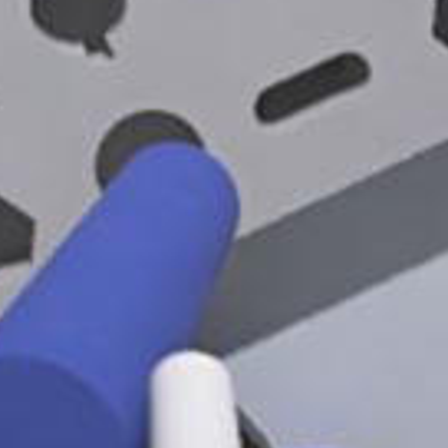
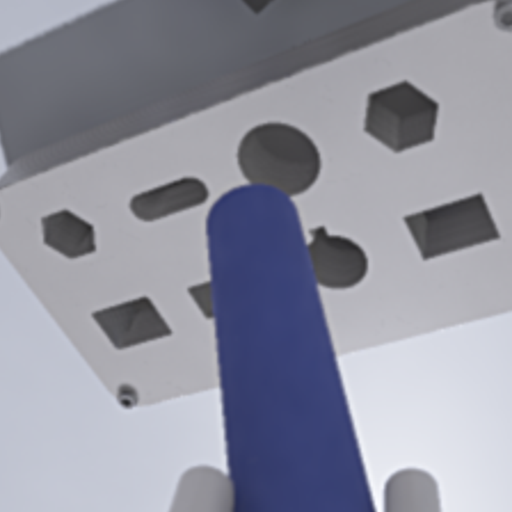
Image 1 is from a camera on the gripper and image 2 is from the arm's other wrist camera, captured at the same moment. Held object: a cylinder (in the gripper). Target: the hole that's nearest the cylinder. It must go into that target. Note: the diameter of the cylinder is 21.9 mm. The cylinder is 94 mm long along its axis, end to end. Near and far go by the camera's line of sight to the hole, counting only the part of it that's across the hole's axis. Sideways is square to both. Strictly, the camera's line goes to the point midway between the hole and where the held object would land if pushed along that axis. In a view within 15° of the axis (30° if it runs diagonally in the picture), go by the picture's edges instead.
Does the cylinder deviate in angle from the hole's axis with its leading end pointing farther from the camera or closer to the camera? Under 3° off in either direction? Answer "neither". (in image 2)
Farther
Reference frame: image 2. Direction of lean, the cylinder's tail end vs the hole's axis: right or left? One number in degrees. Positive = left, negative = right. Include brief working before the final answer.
Leading end at (253, 224)
50 mm back along its center line: (278, 368)
If it were straight, that would be at (193, 373)
The difference has a component of 76.2 px right
At about 5.43 px/mm, that's 76.2 / 5.43 = 14.0 mm
Its tail end leans asin(14.0 / 50) = 16° that way, so its leading end points left
So: -16
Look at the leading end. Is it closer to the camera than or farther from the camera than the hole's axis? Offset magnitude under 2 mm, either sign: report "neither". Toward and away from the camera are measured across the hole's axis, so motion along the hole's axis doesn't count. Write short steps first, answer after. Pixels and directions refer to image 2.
Image 2: leading end at (253, 224), hole at (278, 160)
Image 1: leading end at (176, 206), hole at (151, 166)
Let g be the gap along the axis, d the offset away from image 2's camera, and s the offset to the right in image 2
s ≈ -0.1 mm
In image 2 it looks 15.9 mm out along the axis: 0.53 g + 0.85 d = 15.9
In image 1 it looks 7.8 mm out along the axis: 0.26 g - 0.59 d - 0.76 s = 7.8
Solving: g = 29.9 mm, d = 0.1 mm
So: neither
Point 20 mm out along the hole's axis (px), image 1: (166, 192)
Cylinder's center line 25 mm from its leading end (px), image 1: (149, 251)
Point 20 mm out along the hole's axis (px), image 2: (262, 201)
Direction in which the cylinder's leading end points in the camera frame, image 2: [-0.17, -0.52, 0.84]
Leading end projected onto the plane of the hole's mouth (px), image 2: (278, 161)
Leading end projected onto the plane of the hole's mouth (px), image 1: (152, 166)
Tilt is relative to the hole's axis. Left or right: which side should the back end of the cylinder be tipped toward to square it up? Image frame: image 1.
Right
